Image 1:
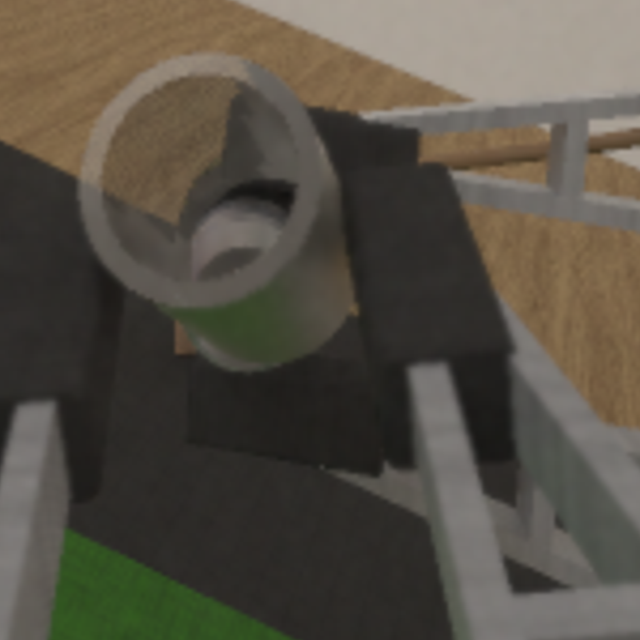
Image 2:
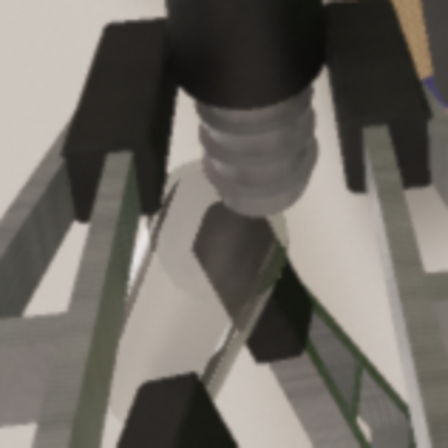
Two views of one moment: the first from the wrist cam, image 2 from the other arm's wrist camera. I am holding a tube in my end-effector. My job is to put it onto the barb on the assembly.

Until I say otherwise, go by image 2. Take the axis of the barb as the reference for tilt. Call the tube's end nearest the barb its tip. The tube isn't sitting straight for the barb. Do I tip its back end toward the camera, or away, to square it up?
Toward
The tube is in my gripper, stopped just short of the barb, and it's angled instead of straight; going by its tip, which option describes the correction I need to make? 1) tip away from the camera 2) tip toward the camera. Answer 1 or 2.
1
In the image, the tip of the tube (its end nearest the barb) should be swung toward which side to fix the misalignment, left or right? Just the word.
left
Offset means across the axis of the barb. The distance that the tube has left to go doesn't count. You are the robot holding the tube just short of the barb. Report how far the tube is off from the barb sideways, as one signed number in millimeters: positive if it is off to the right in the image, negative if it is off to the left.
-7.0 mm
